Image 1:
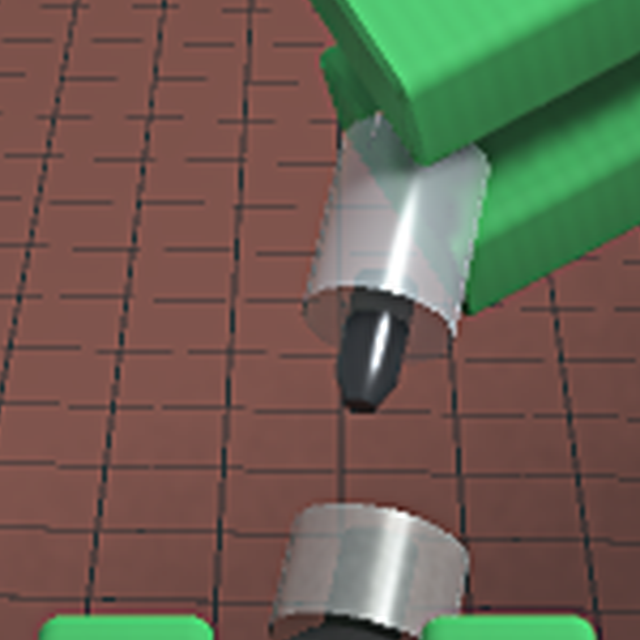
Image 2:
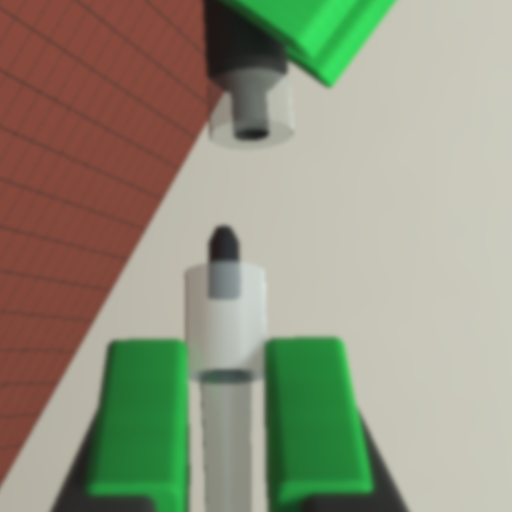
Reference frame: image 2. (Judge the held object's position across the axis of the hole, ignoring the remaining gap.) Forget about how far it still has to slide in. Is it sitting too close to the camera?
No
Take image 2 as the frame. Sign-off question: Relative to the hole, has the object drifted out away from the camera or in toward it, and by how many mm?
Out away from the camera, 4.2 mm
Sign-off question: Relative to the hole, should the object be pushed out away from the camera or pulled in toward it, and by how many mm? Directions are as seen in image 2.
In toward the camera, 4.2 mm
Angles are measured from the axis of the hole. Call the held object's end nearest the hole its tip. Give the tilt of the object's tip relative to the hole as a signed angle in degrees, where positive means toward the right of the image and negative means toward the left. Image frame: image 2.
+2.1°
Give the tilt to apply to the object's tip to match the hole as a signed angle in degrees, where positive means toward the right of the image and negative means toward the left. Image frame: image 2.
-2.1°
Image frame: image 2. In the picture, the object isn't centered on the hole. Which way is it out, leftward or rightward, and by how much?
Leftward, 4.1 mm
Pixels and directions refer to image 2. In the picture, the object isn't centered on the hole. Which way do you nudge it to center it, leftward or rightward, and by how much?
Rightward, 4.1 mm
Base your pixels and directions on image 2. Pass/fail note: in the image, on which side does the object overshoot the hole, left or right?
Left
